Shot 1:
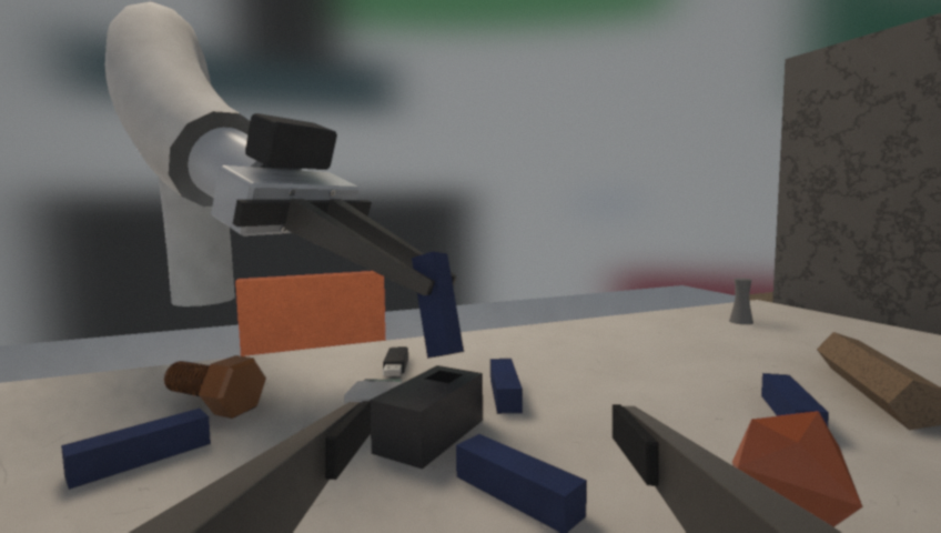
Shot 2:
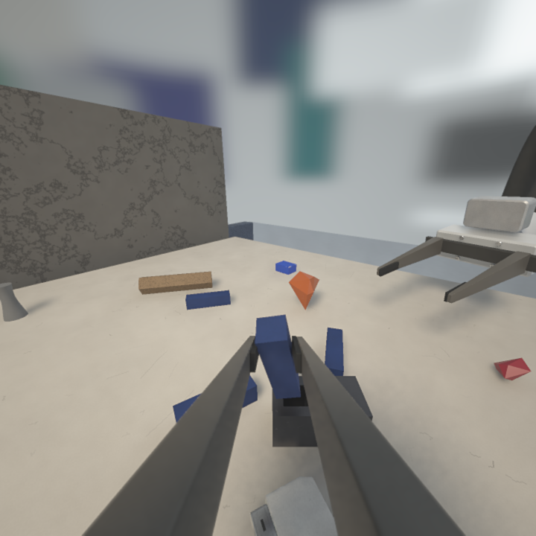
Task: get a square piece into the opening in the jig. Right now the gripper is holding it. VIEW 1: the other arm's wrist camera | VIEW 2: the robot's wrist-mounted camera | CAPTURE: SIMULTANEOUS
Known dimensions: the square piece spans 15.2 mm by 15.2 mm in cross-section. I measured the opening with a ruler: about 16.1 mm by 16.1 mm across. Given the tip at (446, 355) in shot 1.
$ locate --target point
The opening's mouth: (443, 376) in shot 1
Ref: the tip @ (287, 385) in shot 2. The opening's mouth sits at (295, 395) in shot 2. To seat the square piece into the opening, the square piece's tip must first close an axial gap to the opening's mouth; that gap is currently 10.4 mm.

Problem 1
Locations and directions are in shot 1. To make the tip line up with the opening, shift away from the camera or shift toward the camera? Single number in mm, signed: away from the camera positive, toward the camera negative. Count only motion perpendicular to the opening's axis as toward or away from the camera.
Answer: -5.4
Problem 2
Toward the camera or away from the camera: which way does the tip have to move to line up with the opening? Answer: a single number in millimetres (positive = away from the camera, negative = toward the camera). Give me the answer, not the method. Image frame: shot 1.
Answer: -5.4
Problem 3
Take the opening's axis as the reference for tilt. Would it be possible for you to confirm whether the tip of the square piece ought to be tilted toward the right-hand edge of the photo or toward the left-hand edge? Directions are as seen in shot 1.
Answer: It ought to be tilted toward the left-hand edge.
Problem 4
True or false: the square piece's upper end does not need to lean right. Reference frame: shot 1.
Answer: false
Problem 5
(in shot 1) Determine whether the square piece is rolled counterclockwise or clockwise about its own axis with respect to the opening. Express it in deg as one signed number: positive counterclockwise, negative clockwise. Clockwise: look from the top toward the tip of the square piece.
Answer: -1.3
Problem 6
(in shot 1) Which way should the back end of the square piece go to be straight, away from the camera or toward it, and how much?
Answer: Toward the camera, 18.0 degrees.
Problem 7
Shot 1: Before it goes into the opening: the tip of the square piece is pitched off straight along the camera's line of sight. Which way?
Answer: Toward the lens
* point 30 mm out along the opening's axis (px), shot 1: (442, 323)
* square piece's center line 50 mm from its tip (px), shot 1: (431, 268)
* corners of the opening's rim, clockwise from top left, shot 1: (423, 378), (439, 370), (463, 374), (448, 383)
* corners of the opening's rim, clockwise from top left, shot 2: (282, 385), (305, 385), (309, 406), (283, 406)
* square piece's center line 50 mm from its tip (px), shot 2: (273, 338)
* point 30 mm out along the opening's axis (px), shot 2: (296, 358)
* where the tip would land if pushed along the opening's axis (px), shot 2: (287, 397)
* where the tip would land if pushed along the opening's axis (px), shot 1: (446, 373)
